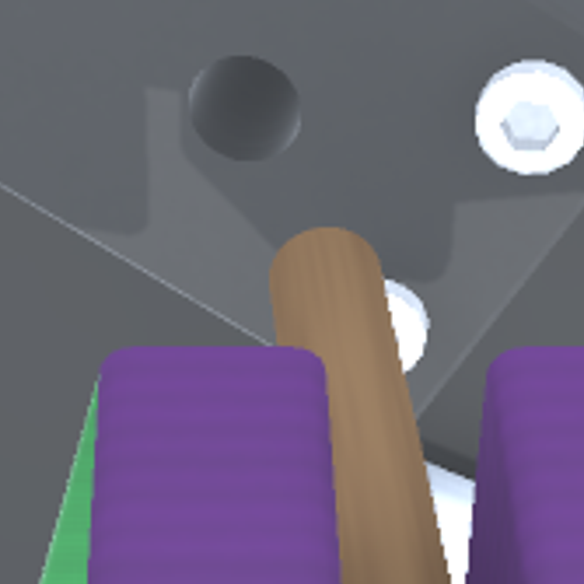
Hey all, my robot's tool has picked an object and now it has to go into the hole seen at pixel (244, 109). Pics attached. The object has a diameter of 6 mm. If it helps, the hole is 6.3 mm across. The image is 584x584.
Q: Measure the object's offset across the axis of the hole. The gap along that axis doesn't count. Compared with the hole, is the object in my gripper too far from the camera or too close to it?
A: It's too far from the camera.

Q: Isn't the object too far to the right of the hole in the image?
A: Yes

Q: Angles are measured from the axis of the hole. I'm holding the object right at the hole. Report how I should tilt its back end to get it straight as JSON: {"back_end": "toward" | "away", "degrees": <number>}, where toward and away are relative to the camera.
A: {"back_end": "away", "degrees": 6}

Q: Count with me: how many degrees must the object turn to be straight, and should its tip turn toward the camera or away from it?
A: 6 degrees, toward the camera.

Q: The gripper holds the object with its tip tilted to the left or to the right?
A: The tip is tilted to the left.
